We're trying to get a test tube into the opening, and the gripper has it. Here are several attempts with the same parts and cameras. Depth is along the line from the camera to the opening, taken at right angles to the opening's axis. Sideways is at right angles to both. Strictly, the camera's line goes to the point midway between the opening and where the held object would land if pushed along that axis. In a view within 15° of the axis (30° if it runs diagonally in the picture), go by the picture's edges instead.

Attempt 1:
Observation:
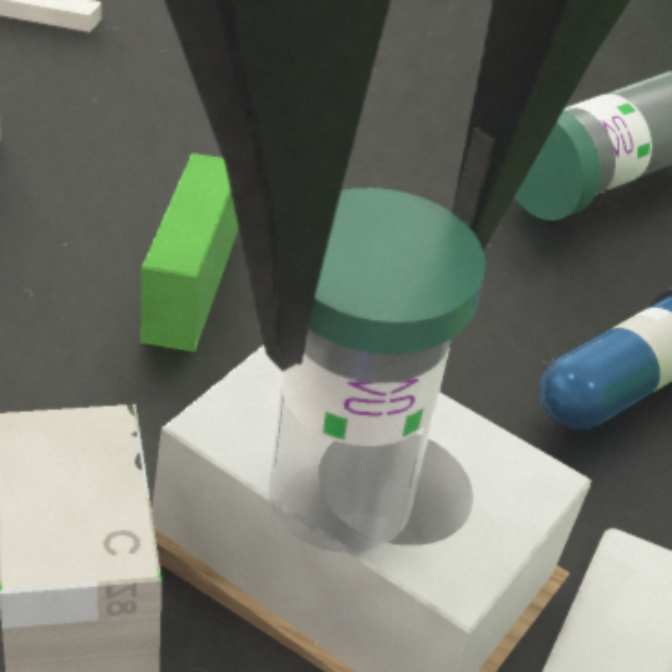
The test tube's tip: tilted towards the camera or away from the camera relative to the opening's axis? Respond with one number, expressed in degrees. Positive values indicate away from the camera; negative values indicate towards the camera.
3

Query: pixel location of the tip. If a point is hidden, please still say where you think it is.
(339, 497)

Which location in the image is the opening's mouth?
(395, 483)

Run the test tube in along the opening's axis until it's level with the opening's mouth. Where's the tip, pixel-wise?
(336, 509)

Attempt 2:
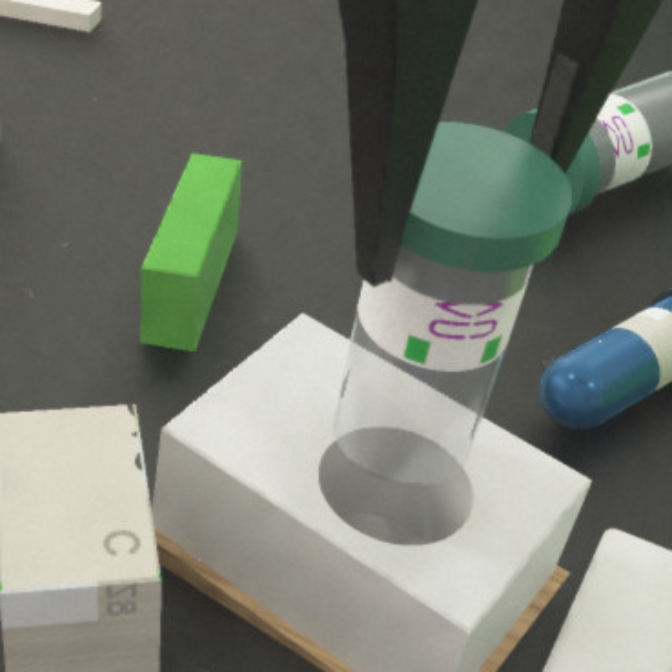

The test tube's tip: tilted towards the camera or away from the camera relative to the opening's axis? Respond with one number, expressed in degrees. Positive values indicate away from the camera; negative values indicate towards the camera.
0

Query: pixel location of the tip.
(400, 435)

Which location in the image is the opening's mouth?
(395, 483)

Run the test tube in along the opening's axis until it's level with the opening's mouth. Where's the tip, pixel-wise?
(391, 468)

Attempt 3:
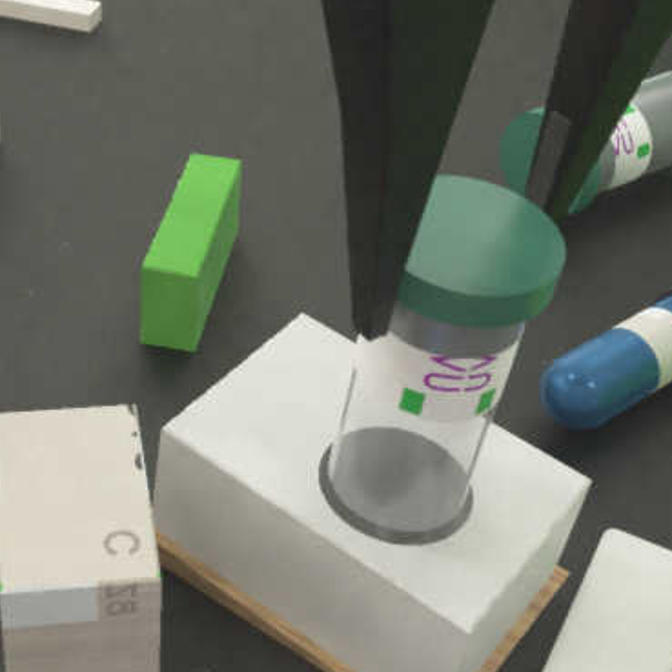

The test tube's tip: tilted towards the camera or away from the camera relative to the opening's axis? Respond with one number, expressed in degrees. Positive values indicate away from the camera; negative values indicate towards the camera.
0

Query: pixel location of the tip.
(396, 480)

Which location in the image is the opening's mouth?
(395, 483)

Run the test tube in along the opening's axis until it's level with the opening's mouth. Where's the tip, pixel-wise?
(395, 483)

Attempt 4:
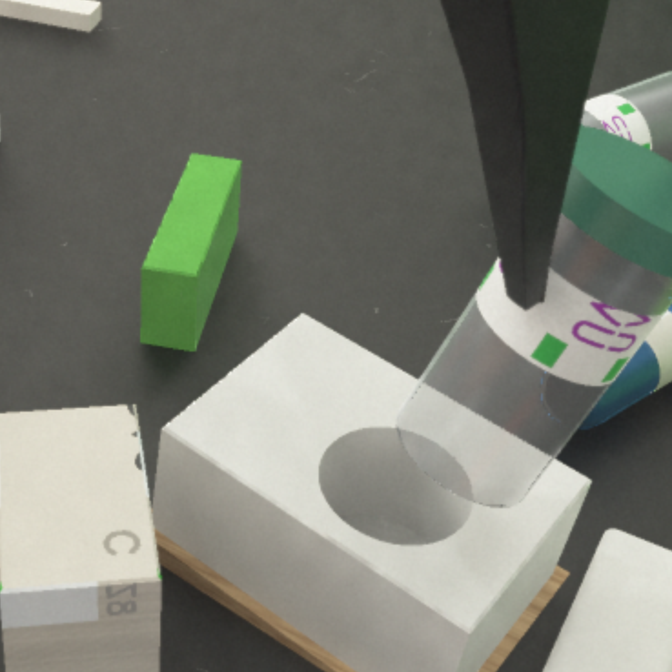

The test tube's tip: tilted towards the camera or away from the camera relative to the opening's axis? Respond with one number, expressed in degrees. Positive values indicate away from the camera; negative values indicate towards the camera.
-12

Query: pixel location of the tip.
(459, 455)

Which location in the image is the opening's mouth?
(395, 483)

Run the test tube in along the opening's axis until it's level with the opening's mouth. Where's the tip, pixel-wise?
(438, 520)
